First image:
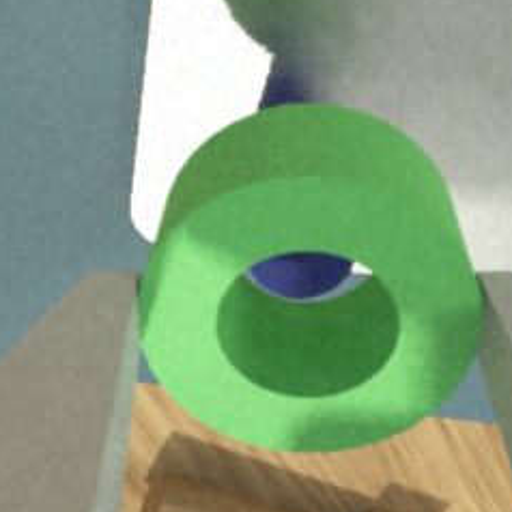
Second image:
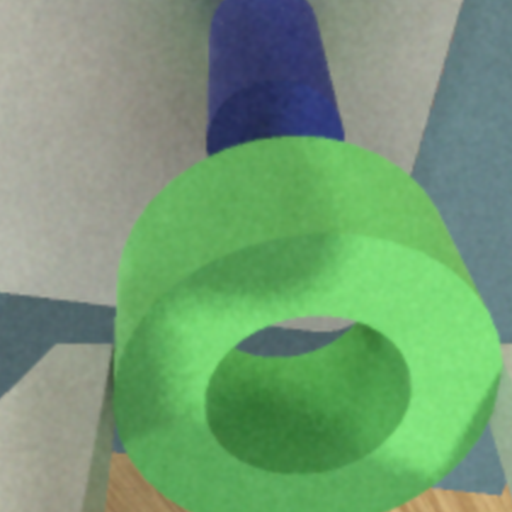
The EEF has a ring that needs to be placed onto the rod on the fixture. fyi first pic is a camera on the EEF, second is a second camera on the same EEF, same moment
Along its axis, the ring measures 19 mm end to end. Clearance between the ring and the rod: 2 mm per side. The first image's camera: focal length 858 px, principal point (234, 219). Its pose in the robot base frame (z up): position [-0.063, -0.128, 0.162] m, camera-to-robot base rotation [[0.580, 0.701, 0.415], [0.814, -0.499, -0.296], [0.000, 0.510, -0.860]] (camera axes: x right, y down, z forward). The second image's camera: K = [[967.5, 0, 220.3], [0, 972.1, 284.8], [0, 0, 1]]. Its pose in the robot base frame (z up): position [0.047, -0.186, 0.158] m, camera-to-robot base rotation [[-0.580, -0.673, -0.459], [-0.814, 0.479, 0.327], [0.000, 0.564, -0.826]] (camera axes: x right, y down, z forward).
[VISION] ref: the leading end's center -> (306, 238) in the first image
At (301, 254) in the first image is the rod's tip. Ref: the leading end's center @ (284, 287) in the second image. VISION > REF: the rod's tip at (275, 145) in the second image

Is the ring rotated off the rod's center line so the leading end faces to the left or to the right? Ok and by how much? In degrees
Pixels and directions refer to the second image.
Left, 3.9 degrees
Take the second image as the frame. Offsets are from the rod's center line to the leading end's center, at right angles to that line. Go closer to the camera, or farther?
Closer.
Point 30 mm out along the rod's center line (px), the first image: (318, 388)
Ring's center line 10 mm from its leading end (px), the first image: (306, 281)
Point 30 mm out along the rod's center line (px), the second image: (290, 287)
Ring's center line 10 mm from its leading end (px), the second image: (295, 341)
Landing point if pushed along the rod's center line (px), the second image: (278, 227)
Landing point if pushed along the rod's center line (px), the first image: (299, 188)
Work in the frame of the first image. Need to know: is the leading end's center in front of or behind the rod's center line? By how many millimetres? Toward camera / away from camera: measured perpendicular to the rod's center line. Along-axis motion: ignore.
In front, 11.3 mm
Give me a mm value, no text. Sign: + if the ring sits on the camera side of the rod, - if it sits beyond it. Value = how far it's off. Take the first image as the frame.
11.3
